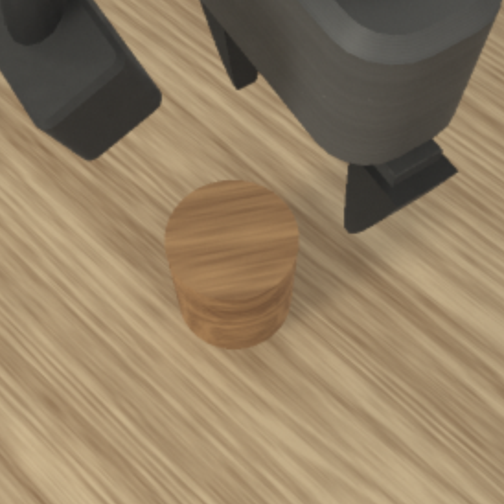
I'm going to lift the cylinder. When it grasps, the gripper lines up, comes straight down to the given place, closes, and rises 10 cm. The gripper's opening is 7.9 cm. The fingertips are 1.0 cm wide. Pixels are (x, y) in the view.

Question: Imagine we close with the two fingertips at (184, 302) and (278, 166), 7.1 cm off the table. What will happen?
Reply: The fingers miss it, and close on air.
